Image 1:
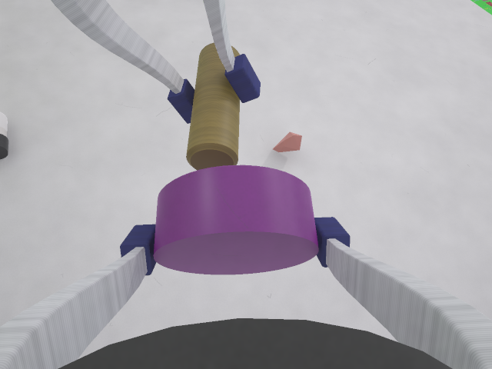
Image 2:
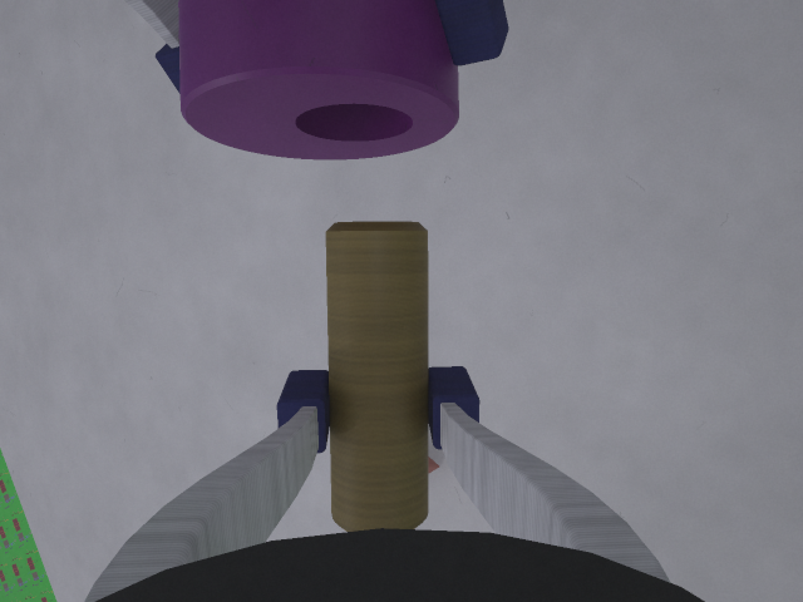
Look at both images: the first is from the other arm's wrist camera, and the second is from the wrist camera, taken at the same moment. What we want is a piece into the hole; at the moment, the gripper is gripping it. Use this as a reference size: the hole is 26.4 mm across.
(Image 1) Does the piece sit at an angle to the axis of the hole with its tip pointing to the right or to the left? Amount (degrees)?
Left, 3.9°
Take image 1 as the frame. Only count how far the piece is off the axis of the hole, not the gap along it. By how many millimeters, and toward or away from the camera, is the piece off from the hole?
4 mm away from the camera.
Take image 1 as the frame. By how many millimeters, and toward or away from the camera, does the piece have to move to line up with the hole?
4 mm toward the camera.
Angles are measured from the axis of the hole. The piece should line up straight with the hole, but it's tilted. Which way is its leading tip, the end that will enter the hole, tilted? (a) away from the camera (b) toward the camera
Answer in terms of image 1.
b
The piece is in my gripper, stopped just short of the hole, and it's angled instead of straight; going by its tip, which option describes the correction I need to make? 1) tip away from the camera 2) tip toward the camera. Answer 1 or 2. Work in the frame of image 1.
1
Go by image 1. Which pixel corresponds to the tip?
(212, 162)
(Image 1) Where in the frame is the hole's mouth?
(218, 203)
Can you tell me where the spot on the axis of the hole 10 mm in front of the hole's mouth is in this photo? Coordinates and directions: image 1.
(218, 181)
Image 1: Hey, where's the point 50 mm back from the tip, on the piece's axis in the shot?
(218, 85)
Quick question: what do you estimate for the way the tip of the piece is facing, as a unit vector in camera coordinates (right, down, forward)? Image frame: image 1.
[-0.01, 0.85, -0.53]
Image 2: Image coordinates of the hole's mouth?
(354, 124)
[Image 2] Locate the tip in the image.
(376, 222)
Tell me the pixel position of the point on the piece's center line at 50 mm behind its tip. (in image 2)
(379, 433)
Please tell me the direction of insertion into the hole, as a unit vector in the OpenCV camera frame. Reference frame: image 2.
[-0.02, -1.00, 0.00]
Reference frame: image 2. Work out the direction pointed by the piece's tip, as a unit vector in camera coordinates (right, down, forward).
[-0.01, -0.99, -0.11]
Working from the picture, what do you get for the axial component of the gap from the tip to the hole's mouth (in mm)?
22 mm
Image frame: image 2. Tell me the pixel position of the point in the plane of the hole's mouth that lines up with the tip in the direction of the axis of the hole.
(374, 127)
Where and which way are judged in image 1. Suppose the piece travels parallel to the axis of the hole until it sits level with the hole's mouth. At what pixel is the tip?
(212, 207)
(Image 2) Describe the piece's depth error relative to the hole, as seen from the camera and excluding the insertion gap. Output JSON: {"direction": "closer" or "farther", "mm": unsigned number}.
{"direction": "farther", "mm": 2}
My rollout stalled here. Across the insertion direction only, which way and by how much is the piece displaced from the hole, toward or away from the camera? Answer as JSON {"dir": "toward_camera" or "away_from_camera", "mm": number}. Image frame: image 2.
{"dir": "away_from_camera", "mm": 2}
